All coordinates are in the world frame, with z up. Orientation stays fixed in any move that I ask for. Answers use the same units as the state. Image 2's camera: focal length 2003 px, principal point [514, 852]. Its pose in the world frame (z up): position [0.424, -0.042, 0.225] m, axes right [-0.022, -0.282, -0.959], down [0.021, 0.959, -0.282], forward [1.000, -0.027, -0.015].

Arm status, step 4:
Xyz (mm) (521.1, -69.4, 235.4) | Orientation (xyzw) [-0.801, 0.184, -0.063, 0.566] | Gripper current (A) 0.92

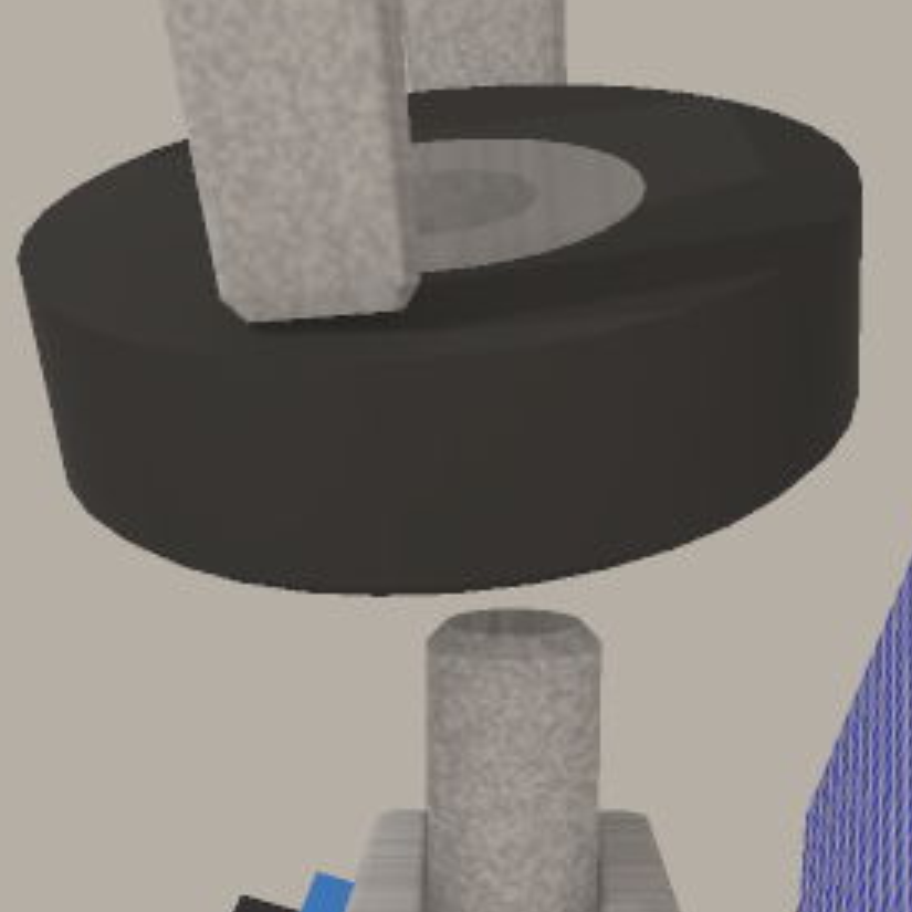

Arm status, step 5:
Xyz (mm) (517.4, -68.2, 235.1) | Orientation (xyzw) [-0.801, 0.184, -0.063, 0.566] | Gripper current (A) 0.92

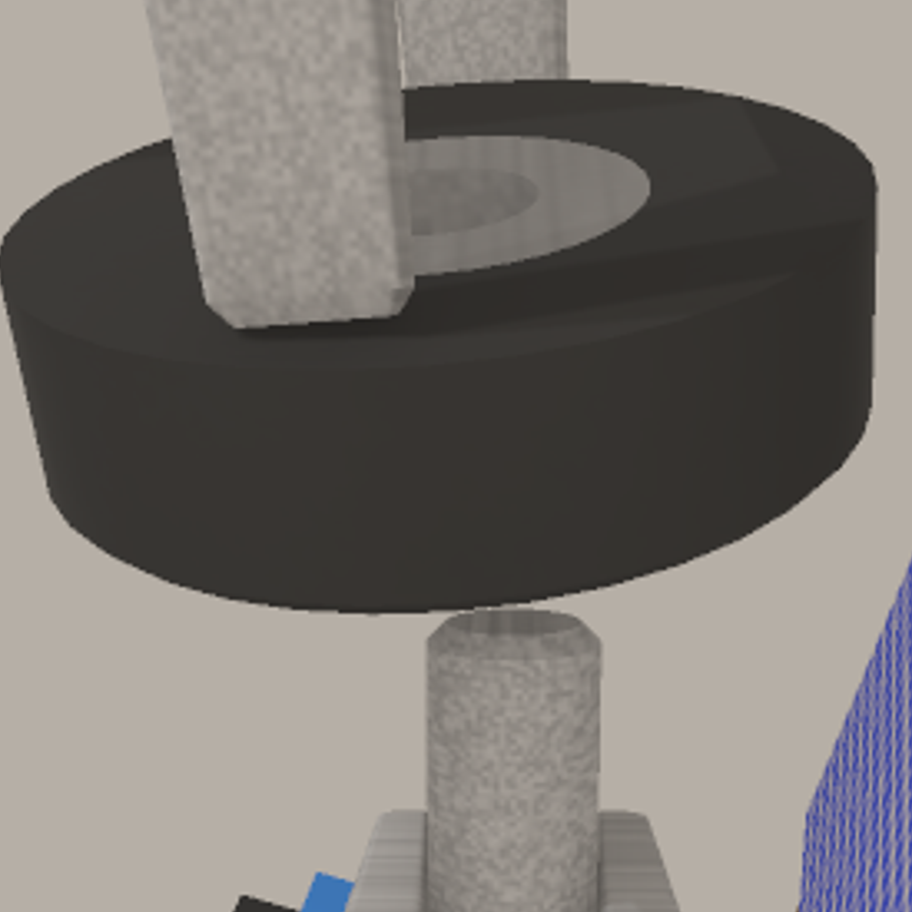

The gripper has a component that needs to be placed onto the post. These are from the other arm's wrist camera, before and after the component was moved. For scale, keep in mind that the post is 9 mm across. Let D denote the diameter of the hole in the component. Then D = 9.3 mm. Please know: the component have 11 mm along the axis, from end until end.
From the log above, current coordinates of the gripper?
(517.4, -68.2, 235.1)

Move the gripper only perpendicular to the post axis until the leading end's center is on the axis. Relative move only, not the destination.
(4.0, -2.1, -2.3)

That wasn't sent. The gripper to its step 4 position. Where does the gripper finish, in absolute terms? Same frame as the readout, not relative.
(521.1, -69.4, 235.4)
